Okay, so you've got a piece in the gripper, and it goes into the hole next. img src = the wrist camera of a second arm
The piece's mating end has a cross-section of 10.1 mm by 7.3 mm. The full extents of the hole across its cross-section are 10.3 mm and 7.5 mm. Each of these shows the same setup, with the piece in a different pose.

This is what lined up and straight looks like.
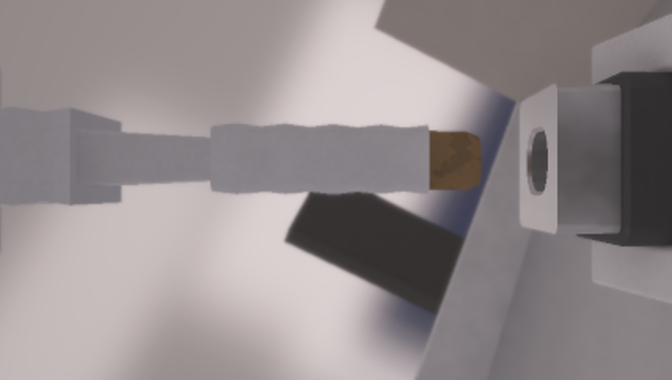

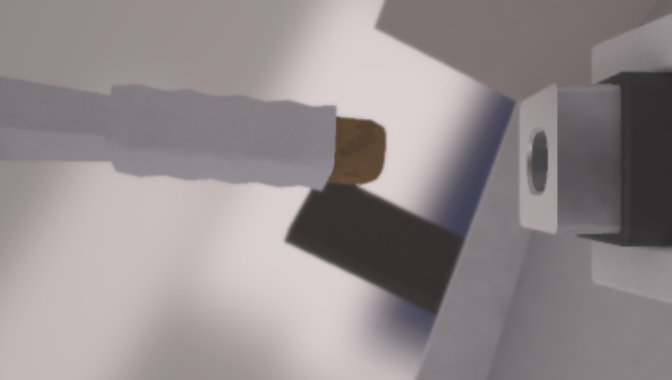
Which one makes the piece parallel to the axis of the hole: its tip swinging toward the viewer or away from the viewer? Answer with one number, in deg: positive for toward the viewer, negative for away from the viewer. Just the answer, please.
9
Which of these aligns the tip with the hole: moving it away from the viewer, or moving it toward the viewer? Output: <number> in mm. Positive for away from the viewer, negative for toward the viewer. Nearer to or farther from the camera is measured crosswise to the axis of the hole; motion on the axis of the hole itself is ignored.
-3.1
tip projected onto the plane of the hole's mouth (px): (531, 154)
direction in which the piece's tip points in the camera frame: [0.96, 0.08, 0.27]

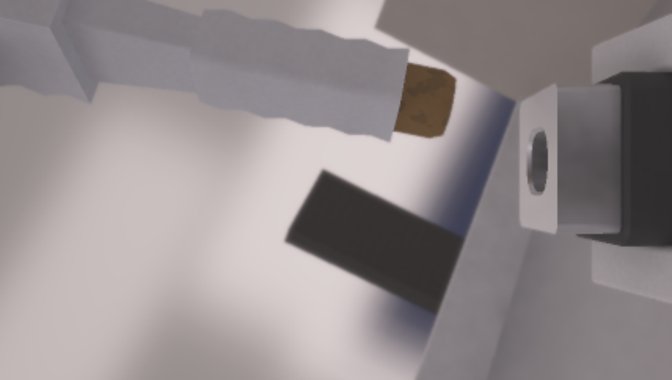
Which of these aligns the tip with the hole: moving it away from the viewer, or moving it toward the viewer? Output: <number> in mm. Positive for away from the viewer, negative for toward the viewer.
-3.1
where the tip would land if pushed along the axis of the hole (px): (532, 108)
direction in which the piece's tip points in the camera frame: [0.98, 0.19, 0.11]

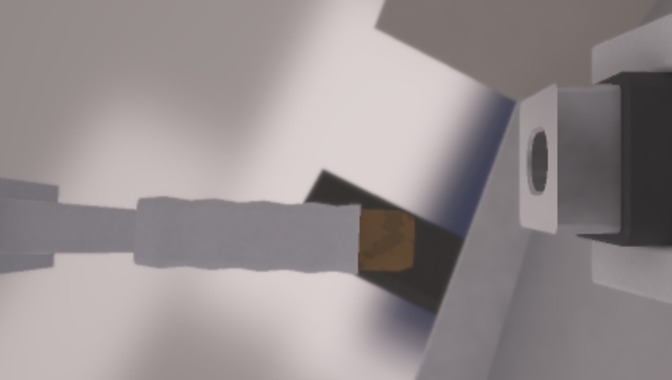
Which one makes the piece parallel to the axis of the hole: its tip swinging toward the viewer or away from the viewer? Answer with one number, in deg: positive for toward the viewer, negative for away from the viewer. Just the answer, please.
0
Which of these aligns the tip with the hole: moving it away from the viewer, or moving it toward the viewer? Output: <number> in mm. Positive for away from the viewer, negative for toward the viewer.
0.5
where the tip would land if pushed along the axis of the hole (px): (537, 240)
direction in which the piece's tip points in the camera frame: [0.99, 0.05, 0.10]

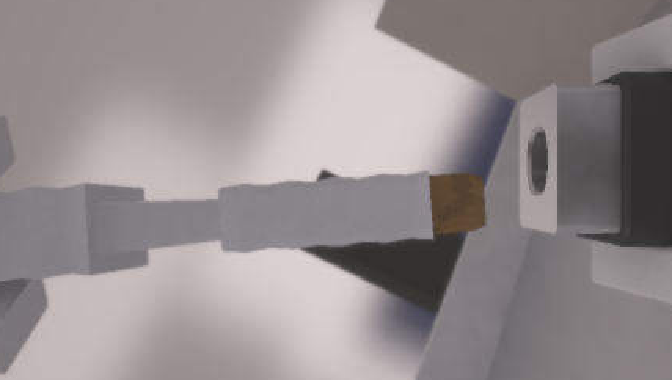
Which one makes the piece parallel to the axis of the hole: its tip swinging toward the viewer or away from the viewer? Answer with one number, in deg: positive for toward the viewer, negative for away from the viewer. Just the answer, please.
-5
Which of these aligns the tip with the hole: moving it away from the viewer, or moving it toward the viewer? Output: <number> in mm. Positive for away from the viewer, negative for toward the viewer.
0.1
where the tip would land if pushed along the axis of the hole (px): (536, 201)
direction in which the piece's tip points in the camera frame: [1.00, -0.07, 0.02]

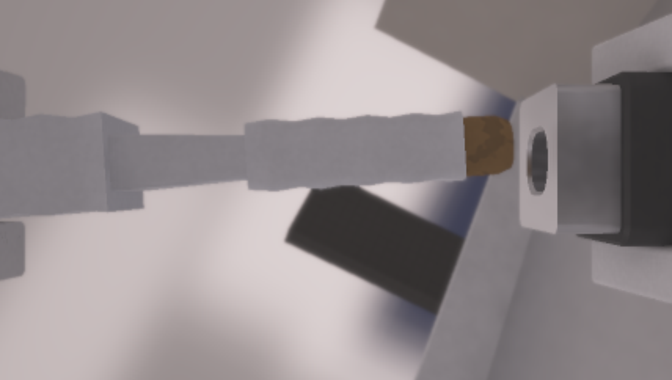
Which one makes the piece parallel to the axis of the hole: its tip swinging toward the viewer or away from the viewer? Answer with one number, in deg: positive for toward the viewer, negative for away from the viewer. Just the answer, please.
4
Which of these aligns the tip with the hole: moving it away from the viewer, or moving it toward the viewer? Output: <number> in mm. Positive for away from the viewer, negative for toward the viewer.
-0.2
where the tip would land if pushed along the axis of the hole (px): (536, 145)
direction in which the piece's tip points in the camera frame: [0.98, -0.06, 0.18]

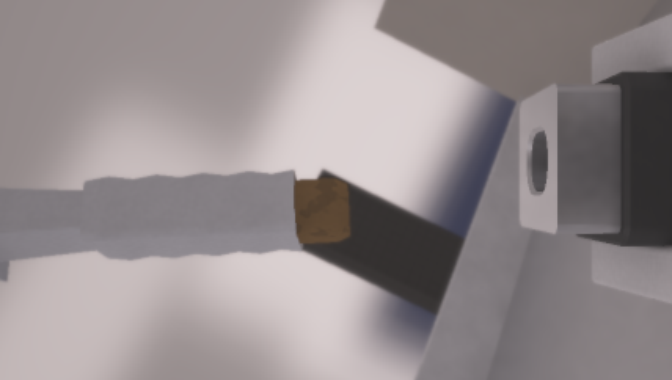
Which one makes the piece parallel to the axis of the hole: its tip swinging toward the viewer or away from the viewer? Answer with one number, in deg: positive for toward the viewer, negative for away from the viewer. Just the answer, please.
0
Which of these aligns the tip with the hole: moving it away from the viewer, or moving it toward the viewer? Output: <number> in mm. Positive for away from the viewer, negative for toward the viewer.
-5.5
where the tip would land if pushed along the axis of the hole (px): (526, 209)
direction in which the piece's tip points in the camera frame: [0.99, -0.04, 0.11]
